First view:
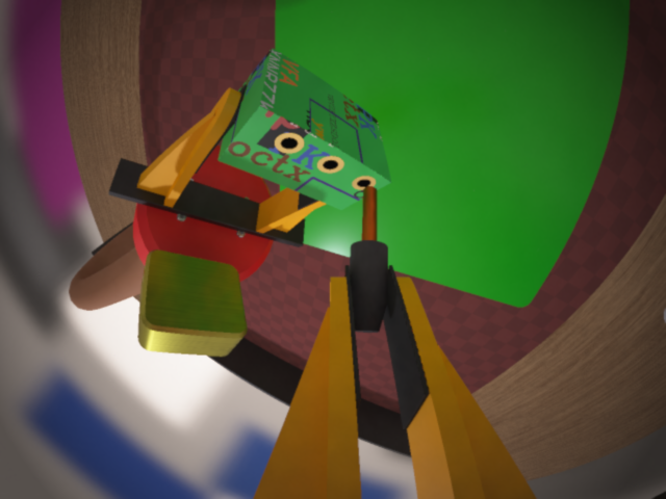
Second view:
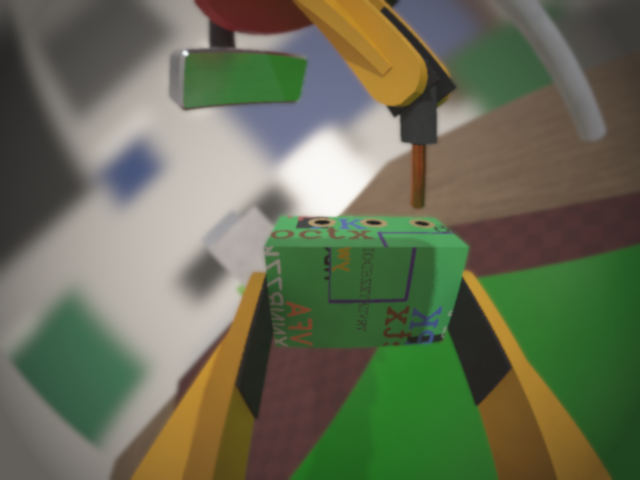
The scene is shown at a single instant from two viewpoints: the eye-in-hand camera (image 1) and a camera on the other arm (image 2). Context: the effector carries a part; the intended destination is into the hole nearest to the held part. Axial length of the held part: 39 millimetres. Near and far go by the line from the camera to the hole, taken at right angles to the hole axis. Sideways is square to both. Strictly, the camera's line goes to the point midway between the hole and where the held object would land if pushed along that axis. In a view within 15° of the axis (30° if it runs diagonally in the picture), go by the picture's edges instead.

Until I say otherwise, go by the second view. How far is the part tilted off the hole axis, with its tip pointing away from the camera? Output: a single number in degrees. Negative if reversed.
7
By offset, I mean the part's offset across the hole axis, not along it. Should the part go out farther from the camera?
No
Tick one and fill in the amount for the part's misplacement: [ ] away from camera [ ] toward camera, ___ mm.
Away from camera, 2.0 mm
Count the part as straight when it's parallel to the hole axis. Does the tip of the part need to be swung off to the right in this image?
No.
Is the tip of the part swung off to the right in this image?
Yes.
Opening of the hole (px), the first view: (363, 183)
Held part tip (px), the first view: (370, 188)
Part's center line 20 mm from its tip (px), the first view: (369, 254)
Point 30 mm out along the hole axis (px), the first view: (376, 281)
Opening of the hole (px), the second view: (422, 223)
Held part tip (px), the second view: (417, 207)
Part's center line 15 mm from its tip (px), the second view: (418, 153)
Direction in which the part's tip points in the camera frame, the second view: [0.10, 0.88, 0.46]
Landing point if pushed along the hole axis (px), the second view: (416, 220)
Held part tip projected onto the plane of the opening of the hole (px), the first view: (368, 178)
